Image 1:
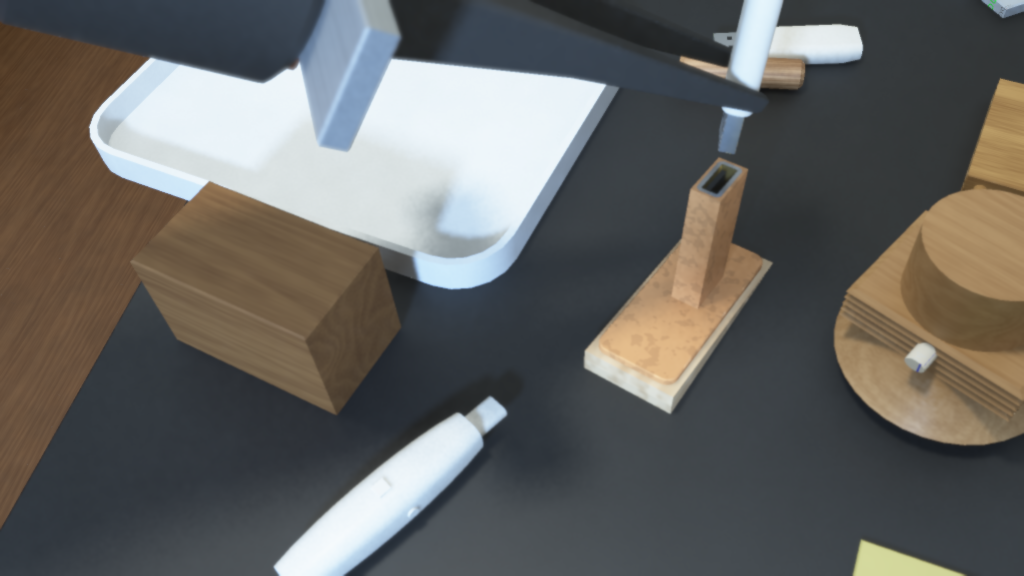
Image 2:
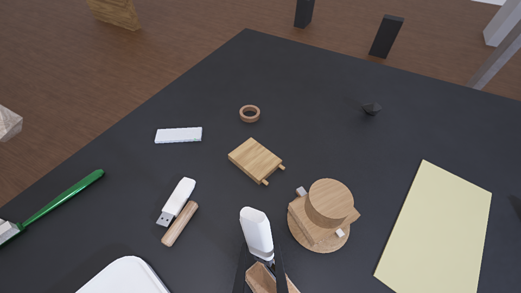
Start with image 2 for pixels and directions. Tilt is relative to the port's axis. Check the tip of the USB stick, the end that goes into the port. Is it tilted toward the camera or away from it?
Toward the camera
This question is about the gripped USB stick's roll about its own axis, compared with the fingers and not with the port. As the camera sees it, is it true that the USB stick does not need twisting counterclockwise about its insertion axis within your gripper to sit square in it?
No
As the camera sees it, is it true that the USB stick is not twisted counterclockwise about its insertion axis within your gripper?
Yes
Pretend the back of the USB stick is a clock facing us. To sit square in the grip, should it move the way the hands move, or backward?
It should move backward, 28°.
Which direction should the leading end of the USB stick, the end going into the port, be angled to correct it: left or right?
left
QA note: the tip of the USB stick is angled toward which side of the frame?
Right
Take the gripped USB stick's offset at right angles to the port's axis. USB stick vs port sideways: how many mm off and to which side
6 mm, left
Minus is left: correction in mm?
6 mm
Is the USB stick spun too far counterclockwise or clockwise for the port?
Counterclockwise
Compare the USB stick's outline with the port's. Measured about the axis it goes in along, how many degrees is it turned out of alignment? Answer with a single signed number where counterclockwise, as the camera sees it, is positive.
+24 degrees
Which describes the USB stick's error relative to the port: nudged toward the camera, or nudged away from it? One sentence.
It's nudged away from the camera.
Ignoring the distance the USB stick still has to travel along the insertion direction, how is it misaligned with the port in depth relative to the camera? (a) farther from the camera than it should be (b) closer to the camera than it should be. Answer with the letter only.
a
